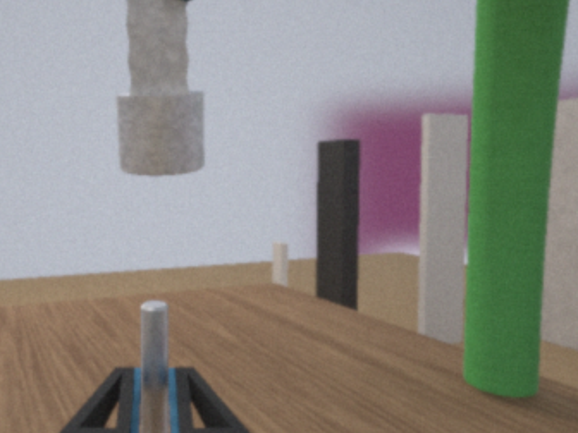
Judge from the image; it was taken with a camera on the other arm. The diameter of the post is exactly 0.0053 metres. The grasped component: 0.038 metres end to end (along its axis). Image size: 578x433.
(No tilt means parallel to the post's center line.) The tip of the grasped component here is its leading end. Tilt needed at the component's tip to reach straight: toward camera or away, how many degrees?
Toward, 9°

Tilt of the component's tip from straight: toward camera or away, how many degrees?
Away, 9°

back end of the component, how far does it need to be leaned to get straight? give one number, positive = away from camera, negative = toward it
+9°

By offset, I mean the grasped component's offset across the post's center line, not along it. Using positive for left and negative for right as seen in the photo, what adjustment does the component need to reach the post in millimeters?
+1.3 mm

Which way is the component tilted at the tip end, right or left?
Right
